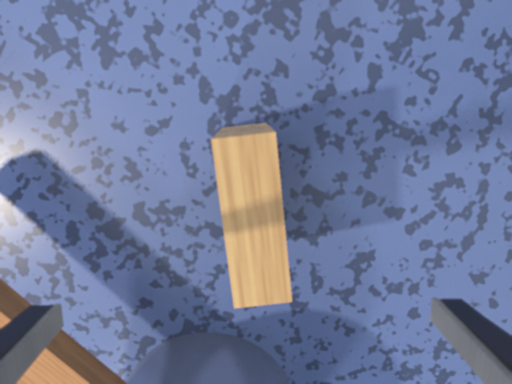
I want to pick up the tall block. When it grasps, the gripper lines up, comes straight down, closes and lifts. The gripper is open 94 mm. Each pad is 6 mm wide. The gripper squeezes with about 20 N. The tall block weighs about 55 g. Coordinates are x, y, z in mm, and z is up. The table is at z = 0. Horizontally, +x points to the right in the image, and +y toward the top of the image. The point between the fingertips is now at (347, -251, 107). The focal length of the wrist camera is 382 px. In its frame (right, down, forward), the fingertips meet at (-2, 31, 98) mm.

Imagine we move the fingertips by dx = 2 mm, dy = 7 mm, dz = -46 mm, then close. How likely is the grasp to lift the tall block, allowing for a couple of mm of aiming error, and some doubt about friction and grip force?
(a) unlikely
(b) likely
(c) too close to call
b

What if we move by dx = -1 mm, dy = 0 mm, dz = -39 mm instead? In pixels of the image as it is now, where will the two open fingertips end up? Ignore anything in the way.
(112, 255) and (376, 252)

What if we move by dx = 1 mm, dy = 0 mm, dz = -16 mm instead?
(92, 285) and (408, 281)

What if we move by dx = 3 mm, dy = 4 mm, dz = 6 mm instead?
(60, 314) and (454, 307)

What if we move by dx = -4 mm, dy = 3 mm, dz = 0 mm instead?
(47, 302) and (417, 297)

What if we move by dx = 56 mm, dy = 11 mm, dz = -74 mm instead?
(268, 199) and (479, 197)
